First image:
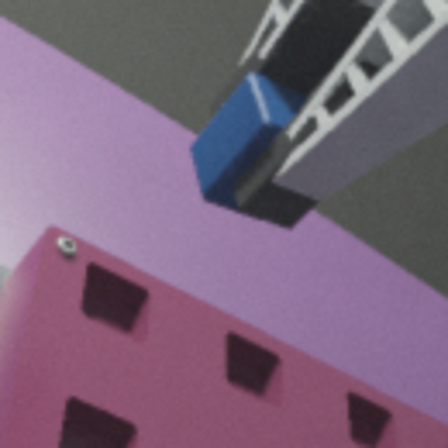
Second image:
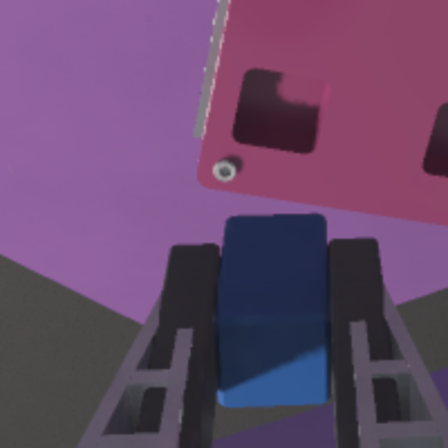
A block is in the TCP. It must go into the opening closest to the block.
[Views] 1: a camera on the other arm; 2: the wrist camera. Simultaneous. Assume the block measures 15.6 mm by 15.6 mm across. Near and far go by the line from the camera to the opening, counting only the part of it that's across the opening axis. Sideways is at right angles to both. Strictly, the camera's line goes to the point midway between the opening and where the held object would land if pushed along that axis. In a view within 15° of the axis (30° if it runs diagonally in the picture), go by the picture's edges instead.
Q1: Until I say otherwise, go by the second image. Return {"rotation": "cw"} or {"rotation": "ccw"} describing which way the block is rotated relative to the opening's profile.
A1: {"rotation": "ccw"}
